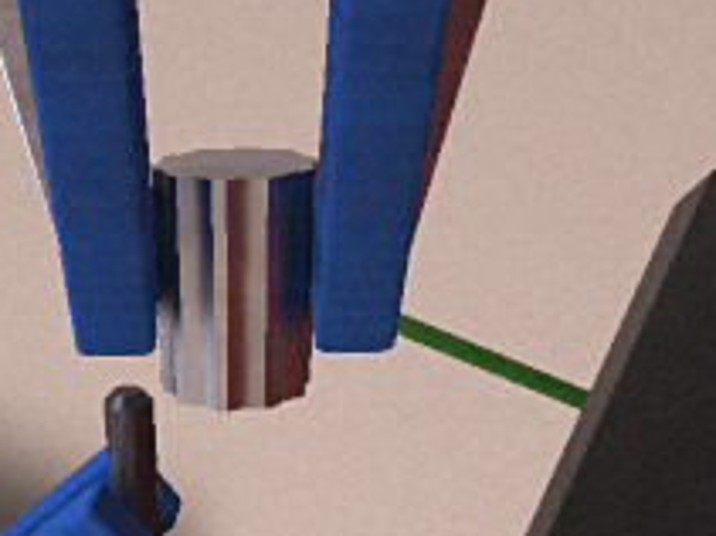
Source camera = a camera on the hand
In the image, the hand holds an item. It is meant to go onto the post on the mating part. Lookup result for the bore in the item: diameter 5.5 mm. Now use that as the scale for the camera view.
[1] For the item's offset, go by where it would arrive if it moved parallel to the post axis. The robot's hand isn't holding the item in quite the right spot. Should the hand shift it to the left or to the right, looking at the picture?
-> It should shift it to the left.
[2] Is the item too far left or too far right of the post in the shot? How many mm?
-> Right, 10.9 mm
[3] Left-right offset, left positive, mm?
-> -10.9 mm
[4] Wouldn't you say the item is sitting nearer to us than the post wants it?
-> Yes
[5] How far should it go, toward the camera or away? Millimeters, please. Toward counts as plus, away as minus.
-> -1.6 mm
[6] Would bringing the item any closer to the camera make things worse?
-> Yes
